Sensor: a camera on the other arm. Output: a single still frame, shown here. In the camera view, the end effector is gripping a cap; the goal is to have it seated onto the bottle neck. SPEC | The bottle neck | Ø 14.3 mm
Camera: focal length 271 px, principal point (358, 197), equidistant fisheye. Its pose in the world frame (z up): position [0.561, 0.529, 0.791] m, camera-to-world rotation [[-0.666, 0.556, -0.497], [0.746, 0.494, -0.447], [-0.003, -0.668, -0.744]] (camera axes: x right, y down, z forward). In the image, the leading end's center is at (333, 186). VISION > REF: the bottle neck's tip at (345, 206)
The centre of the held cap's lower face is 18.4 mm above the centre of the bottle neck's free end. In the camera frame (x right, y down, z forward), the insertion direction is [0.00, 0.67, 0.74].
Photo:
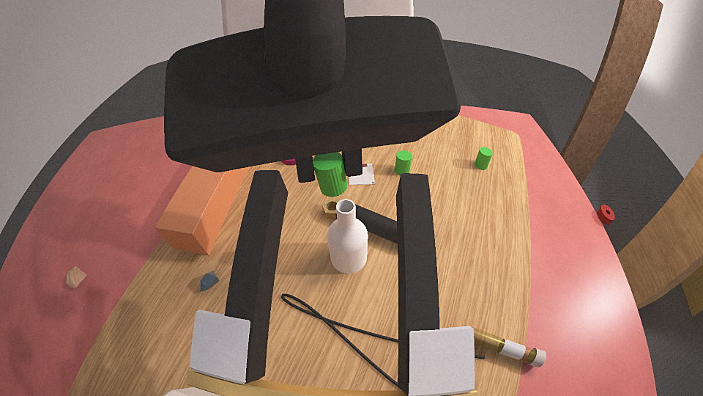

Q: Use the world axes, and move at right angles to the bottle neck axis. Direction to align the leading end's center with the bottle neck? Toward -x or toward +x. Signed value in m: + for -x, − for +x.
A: 0.0033
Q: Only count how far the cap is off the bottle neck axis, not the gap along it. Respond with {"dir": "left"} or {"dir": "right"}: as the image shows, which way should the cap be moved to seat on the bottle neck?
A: {"dir": "right"}
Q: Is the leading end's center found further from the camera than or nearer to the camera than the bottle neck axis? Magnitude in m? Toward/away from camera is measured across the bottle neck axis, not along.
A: Further, 0.0031 m
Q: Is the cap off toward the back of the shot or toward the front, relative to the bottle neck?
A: Toward the back
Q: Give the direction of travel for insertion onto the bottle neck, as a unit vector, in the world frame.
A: [0.00, 0.00, -1.00]
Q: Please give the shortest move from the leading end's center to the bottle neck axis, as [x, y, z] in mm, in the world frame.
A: [-3.3, 7.2, 0.0]
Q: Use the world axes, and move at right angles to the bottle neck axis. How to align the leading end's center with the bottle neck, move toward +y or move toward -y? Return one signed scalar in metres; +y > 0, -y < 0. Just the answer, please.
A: 0.0072
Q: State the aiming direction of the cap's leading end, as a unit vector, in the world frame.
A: [-0.09, 0.06, -0.99]
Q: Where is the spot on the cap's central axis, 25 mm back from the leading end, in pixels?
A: (327, 159)
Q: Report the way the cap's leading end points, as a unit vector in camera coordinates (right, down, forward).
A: [0.11, 0.65, 0.76]
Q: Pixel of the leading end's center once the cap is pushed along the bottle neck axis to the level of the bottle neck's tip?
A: (335, 203)
